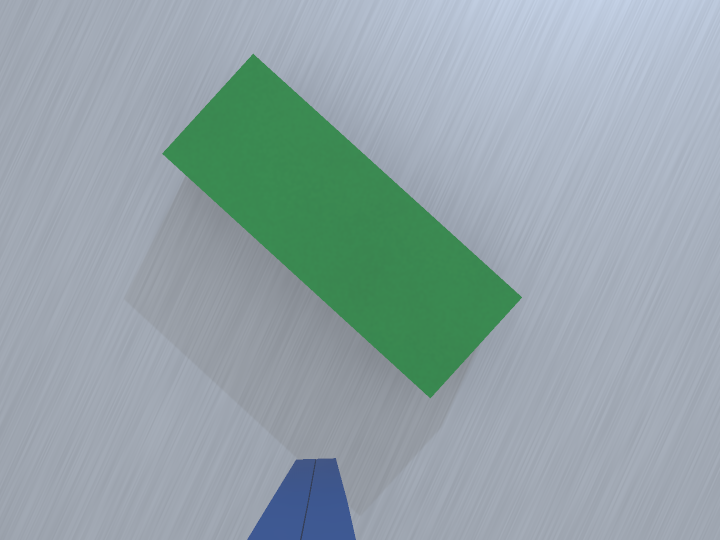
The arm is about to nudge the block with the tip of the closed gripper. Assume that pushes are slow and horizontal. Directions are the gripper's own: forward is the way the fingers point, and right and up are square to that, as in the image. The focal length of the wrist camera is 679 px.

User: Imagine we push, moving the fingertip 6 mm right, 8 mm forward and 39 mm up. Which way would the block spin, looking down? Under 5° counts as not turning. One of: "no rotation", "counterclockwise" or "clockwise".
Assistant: counterclockwise
